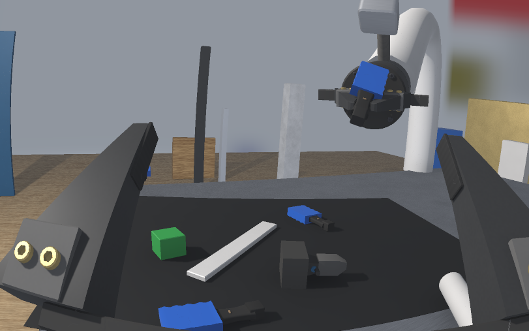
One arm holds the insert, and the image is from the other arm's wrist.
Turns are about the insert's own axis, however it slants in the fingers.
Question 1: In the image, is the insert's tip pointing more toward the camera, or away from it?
toward

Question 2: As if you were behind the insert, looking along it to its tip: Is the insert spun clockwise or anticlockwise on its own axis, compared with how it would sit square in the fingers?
anticlockwise

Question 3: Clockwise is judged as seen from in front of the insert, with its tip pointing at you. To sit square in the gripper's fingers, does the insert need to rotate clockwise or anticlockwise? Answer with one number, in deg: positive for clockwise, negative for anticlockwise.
-19

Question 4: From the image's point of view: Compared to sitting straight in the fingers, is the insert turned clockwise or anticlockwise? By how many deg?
clockwise, 19 degrees

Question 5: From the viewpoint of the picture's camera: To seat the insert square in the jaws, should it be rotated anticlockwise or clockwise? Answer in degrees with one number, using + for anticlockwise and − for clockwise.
19
